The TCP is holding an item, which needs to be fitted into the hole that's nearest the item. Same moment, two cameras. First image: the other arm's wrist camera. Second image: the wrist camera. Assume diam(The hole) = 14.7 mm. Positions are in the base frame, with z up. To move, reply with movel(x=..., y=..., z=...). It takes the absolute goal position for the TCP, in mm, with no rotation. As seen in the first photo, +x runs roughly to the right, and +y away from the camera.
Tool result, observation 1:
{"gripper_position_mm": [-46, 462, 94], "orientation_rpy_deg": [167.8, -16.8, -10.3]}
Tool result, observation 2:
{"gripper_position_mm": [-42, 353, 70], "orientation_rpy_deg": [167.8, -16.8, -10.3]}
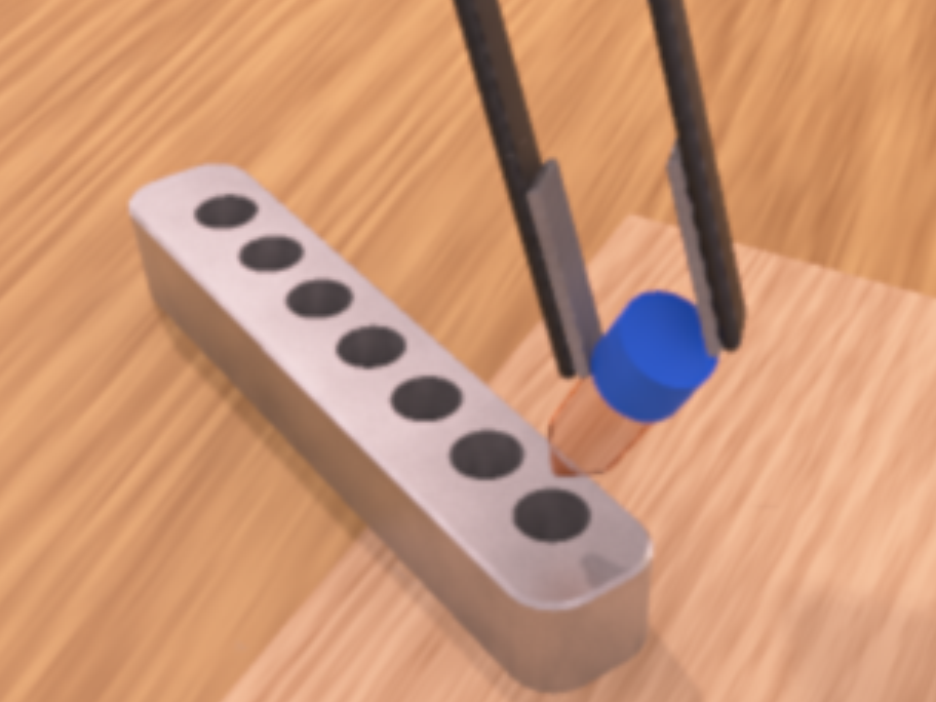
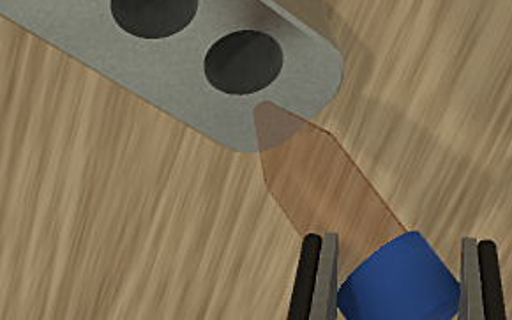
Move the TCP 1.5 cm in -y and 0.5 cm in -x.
movel(x=-47, y=338, z=70)
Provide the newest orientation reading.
[167.8, -16.8, -10.3]
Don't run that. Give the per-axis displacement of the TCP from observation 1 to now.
[4, -109, -24]
